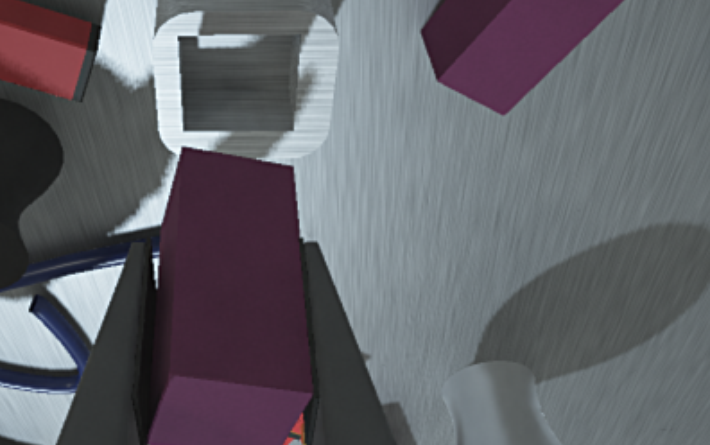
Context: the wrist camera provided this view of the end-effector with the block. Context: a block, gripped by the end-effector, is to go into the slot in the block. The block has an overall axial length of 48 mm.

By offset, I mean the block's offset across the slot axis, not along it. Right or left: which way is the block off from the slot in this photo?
It's off to the left.

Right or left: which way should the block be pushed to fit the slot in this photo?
It should be pushed to the right.

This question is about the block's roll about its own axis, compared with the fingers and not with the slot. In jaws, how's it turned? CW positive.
+13.8°

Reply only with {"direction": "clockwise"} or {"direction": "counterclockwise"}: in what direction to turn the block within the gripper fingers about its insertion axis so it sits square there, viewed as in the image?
{"direction": "counterclockwise"}

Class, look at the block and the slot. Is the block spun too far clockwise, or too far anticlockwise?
clockwise

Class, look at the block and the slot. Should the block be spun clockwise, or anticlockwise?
anticlockwise

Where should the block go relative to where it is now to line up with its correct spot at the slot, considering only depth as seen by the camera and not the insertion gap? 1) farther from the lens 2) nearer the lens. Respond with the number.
2

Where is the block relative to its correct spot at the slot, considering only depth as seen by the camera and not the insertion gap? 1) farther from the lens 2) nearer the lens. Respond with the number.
1
